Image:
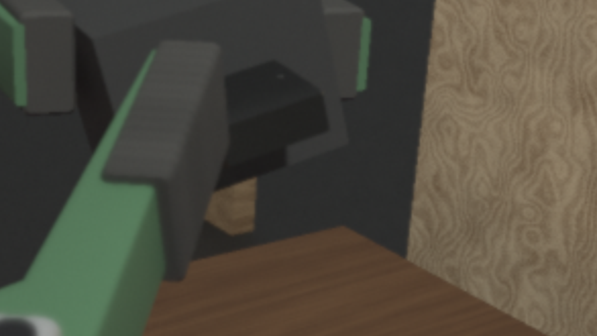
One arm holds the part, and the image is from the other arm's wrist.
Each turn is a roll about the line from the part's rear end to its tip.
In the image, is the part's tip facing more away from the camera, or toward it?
toward

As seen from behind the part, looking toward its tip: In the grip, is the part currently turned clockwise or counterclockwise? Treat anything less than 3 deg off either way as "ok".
clockwise
